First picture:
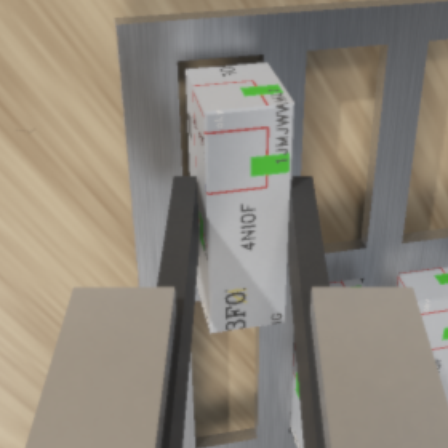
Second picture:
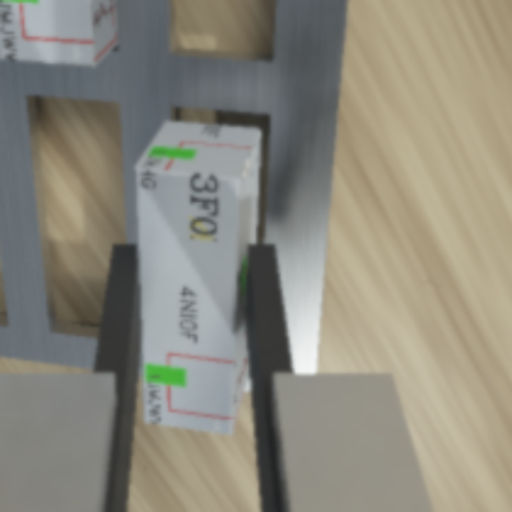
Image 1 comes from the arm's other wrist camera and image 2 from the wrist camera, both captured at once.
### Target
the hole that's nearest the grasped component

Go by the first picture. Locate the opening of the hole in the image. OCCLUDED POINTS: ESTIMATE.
(222, 170)

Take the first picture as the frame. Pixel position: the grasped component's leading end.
(227, 176)

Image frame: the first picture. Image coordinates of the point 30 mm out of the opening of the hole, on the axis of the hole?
(255, 249)

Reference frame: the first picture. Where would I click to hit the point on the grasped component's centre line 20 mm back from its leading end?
(249, 228)

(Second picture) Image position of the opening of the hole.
(217, 241)

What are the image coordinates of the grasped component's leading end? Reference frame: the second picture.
(211, 253)

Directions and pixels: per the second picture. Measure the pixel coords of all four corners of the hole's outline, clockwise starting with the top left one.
(170, 106), (271, 114), (259, 359), (173, 348)

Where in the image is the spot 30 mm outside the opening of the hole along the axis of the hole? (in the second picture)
(180, 332)

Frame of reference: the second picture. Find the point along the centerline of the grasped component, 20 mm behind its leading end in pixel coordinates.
(186, 312)

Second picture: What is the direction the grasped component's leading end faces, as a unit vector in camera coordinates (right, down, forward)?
[0.22, -0.52, 0.83]

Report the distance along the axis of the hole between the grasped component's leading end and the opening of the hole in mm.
3.6 mm

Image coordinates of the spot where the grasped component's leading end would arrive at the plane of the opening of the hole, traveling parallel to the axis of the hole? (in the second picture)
(215, 243)

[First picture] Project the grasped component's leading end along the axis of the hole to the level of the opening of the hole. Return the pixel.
(224, 168)
